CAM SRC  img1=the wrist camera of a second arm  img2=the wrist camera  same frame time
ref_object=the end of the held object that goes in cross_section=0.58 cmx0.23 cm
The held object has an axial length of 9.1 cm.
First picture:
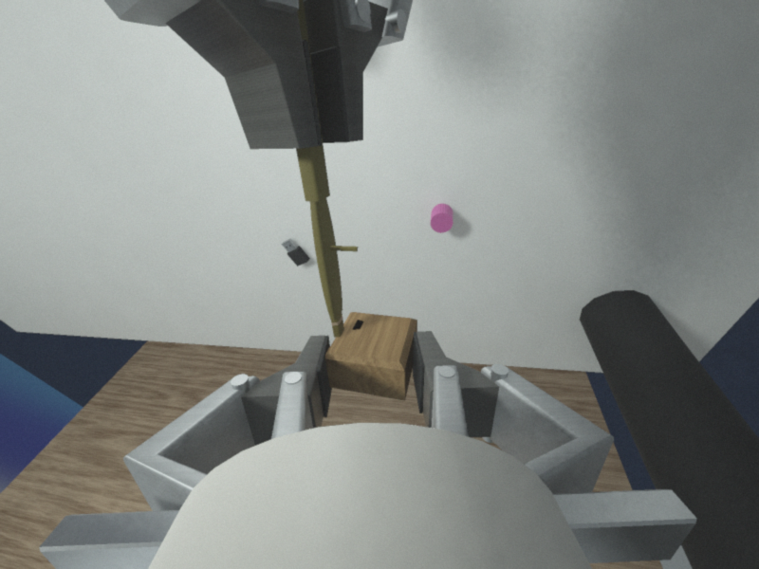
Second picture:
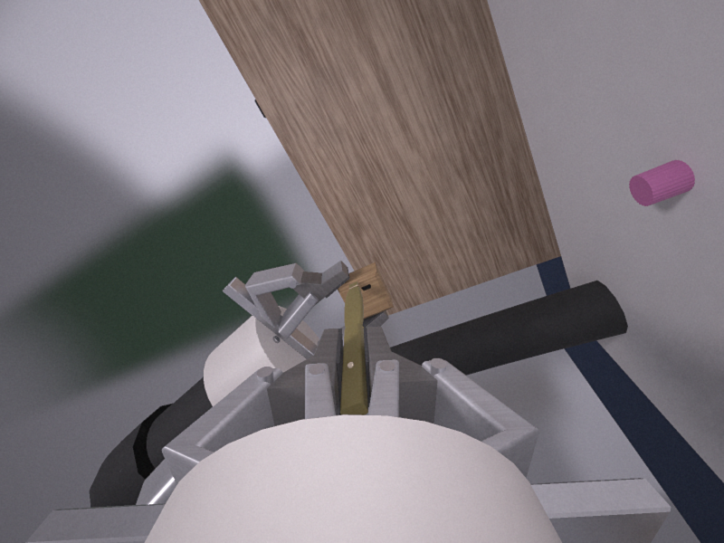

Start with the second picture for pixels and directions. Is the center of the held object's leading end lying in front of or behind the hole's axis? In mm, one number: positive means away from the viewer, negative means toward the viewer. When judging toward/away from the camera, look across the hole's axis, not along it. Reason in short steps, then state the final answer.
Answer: The second picture: tip at (353,284), hole at (366,287)
The first picture: tip at (339,332), hole at (358,324)
Let g be the gap along the axis, d the offset away from the second picture's camera, and s the offset to the right in the second picture
s ≈ -7.5 mm
In the second picture it looks -2.3 mm out along the axis: 0.44 g + 0.9 d + 0.04 s = -2.3
In the first picture it looks -2.0 mm out along the axis: 0.8 g - 0.44 d + 0.42 s = -2.0
Solving: g = 0.2 mm, d = -2.3 mm
Final answer: -2.3
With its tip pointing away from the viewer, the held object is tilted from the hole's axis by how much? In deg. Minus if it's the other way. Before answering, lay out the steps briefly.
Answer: If it were straight, the held object would be seen about 26° from end-on
It's seen about 25° from end-on
Its tail end leans 26 - 25 = 1° toward the viewer, so its tip points away from the viewer
Final answer: 1
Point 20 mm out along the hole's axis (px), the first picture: (352,278)
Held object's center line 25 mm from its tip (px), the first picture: (329,270)
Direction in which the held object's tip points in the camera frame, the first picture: [0.06, 0.88, 0.48]
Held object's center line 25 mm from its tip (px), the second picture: (353,304)
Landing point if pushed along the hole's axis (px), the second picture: (353,284)
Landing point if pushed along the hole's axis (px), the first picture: (339,333)
